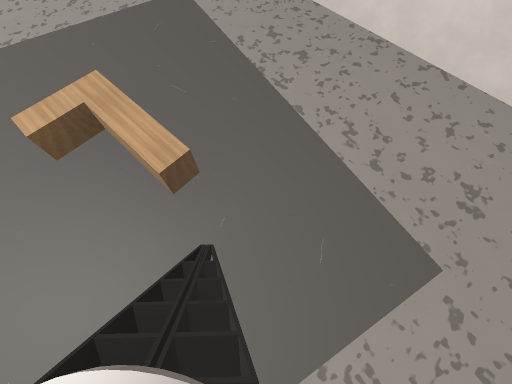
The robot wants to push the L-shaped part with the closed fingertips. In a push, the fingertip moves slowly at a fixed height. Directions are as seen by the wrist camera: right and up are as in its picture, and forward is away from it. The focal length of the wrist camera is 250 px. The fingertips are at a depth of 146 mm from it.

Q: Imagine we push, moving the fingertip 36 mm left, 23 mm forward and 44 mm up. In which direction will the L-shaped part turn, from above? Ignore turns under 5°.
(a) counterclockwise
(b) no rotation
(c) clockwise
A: b

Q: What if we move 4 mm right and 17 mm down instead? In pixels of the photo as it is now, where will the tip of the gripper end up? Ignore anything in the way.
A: [213, 278]

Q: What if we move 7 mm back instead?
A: [205, 252]
